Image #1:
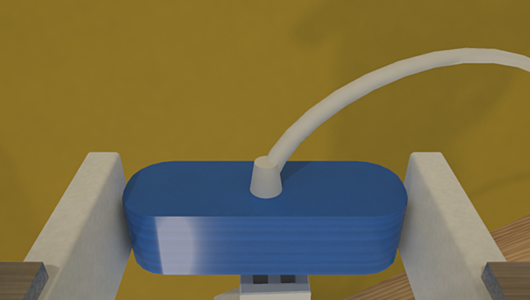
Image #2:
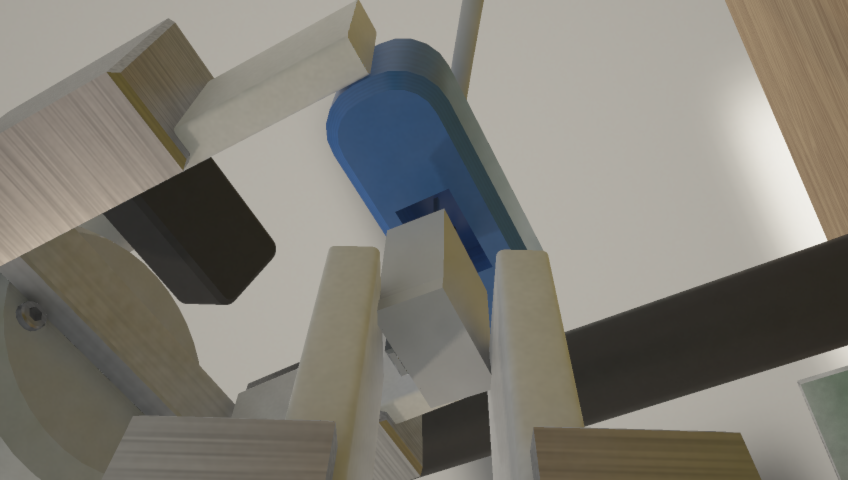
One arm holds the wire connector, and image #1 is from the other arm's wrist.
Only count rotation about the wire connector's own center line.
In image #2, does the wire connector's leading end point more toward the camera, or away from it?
Away
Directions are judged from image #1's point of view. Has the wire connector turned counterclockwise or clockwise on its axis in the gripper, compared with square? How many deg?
Clockwise, 25 degrees
